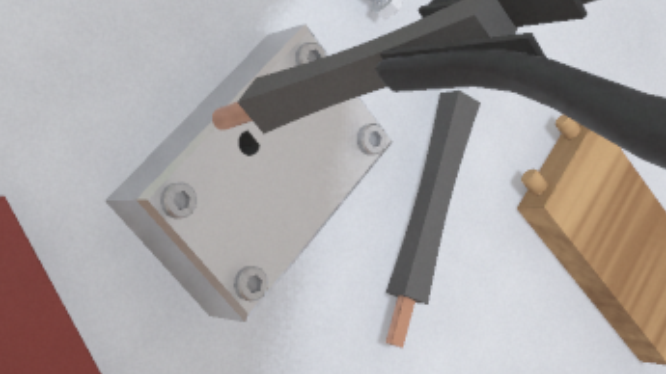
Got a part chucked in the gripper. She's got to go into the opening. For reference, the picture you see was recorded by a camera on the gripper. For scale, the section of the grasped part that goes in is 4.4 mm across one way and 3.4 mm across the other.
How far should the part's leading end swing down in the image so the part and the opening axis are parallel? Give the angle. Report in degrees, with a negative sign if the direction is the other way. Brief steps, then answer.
Leading end at [220, 119]
50 mm back along its center line: [422, 48]
If it were straight, that would be at [387, 92]
The difference has a component of 40.5 px up in the image
At about 6.65 px/mm, that's 40.5 / 6.65 = 6.1 mm
Its tail end leans asin(6.1 / 50) = 7° that way, so its leading end points down in the image
=> -7

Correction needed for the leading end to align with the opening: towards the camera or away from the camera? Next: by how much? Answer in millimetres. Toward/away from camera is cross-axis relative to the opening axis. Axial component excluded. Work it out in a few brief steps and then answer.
Leading end at [220, 119], opening at [249, 143]
Gap along the axis ≈ 5.2 mm
Pushed straight in, it lands at [207, 121]
Its miss has a component of 38.1 px towards the camera
Scale that way ≈ 4.41 px/mm
Offset = 38.1 / 4.41 = 8.6 mm
=> 8.6 mm away

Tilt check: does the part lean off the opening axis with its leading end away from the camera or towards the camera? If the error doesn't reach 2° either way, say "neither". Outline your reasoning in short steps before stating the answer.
Leading end at [220, 119]
50 mm back along its center line: [422, 48]
If it were straight, that would be at [387, 92]
The difference has a component of 45.3 px away from the camera
At about 5.05 px/mm, that's 45.3 / 5.05 = 9.0 mm
Its tail end leans asin(9.0 / 50) = 10° that way, so its leading end points towards the camera
=> towards

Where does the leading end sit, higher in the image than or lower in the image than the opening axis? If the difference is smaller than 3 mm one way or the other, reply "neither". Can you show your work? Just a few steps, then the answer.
Leading end at [220, 119], opening at [249, 143]
Gap along the axis ≈ 5.2 mm
Pushed straight in, it lands at [207, 121]
Its miss has a component of 26.9 px up in the image
Scale that way ≈ 5.07 px/mm
Offset = 26.9 / 5.07 = 5.3 mm
=> higher
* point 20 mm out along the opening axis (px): [305, 136]
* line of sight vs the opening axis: 31°
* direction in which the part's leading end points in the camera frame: [-0.69, 0.20, 0.70]
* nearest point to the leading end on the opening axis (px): [262, 141]
